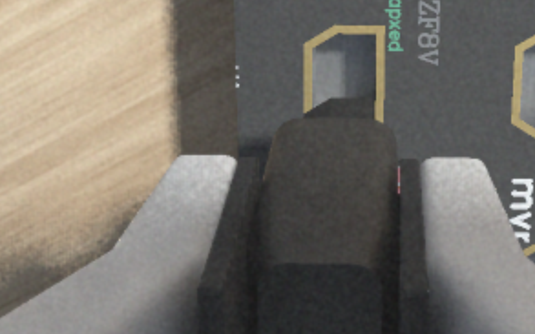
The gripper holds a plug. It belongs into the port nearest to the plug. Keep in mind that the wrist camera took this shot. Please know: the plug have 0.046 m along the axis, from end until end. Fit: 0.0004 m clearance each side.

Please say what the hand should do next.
It's lined up and straight, so guide it straight in.
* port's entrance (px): (344, 83)
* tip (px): (338, 151)
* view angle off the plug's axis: 21 degrees
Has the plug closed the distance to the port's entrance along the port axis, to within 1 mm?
no
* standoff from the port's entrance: 27.5 mm
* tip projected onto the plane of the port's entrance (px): (344, 85)
